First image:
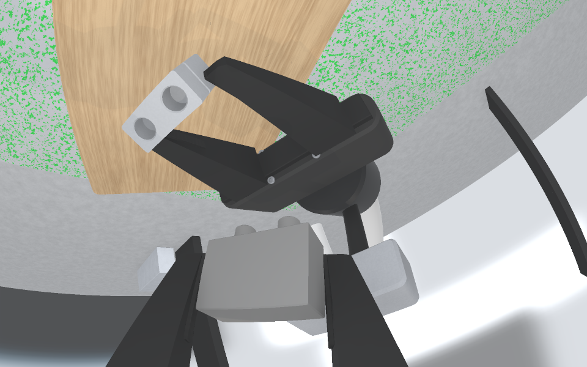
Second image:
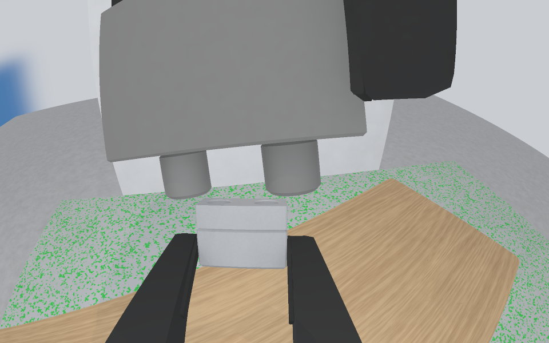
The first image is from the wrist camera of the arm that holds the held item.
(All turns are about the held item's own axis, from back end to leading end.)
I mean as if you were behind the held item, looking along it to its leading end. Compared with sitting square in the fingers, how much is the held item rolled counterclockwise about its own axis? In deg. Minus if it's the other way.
21
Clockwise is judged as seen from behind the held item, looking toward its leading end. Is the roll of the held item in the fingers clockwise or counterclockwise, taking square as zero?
counterclockwise
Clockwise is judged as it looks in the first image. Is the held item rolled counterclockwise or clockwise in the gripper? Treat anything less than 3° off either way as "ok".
counterclockwise
